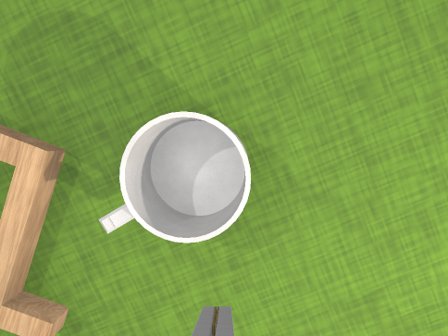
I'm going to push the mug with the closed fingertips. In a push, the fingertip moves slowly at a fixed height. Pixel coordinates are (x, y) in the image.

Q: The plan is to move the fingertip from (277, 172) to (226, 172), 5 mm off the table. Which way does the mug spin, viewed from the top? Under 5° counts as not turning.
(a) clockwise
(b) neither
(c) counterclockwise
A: b
